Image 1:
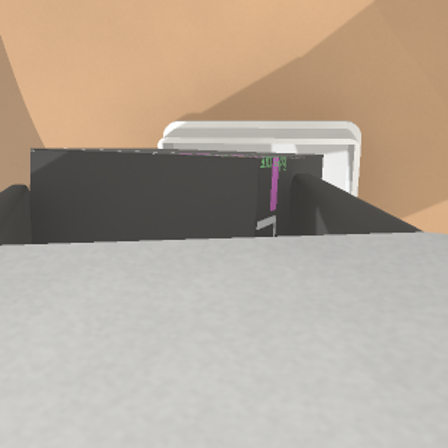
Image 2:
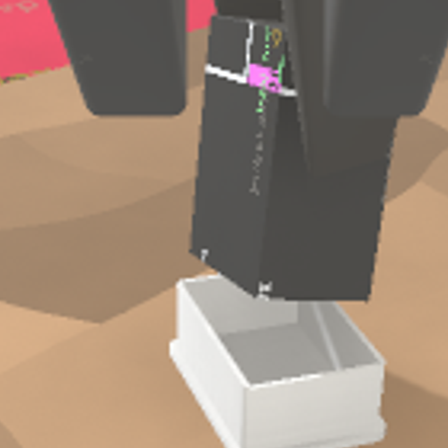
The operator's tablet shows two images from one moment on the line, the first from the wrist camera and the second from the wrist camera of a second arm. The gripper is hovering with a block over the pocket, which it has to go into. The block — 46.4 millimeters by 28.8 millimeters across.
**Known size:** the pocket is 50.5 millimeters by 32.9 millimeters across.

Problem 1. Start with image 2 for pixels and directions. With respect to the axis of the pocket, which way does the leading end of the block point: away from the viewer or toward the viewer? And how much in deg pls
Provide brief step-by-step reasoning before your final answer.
If it were straight, the block would be seen about 62° from end-on
It's seen about 78° from end-on
Its back end leans 78 - 62 = 16° away from the viewer, so its leading end points toward the viewer
Answer: 16 degrees toward

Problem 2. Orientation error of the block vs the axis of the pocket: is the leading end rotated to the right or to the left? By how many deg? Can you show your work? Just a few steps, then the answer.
Leading end at (275, 276)
30 mm back along its center line: (290, 149)
If it were straight, that would be at (281, 158)
The difference has a component of 9.0 px to the right
At about 4.3 px/mm, that's 9.0 / 4.3 = 2.1 mm
Its back end leans asin(2.1 / 30) = 4° that way, so its leading end points to the left
Answer: 4 degrees left

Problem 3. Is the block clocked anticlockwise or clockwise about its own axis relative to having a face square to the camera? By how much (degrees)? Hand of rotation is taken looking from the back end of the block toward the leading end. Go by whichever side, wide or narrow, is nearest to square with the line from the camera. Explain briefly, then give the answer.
Across its leading end, its midline runs from (220, 274) to (328, 277)
Square to the camera, that would run from (217, 269) to (333, 283)
So it's rolled about 24° anticlockwise
Answer: 24 degrees anticlockwise

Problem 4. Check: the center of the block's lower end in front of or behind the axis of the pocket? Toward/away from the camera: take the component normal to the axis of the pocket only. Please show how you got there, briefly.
Image 2: leading end at (275, 276), pocket at (276, 321)
Image 1: leading end at (228, 205), pocket at (252, 202)
Let g be the gap along the axis, d the offset away from image 2's camera, and s the offset to the right in image 2
s ≈ -0.9 mm
In image 2 it looks 10.7 mm out along the axis: 0.87 g + 0.5 d = 10.7
In image 1 it looks -5.9 mm across the axis (right is positive): -0.98 d + 0.21 s = -5.9
Solving: g = 8.9 mm, d = 5.8 mm
Answer: behind

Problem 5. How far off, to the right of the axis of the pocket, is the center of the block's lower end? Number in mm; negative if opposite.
-0.9

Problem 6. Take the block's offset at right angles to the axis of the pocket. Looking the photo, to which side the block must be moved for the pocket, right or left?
Right

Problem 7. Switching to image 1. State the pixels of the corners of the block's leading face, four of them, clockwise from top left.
(151, 148), (323, 154), (315, 270), (148, 248)

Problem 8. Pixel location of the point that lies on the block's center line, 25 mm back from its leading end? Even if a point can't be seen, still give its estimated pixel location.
(193, 214)

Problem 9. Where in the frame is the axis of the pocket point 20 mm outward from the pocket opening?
(248, 223)

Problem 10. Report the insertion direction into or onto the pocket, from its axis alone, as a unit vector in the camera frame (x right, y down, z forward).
[0.28, -0.27, 0.92]

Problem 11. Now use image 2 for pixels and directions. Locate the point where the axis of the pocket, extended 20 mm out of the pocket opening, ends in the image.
(280, 246)

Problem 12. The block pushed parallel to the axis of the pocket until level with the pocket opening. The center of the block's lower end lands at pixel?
(273, 309)

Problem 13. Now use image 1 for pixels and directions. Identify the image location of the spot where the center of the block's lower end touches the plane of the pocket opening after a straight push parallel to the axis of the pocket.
(232, 196)

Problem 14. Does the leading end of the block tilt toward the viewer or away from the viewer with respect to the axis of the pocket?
away

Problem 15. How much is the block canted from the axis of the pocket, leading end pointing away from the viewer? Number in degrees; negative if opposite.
6
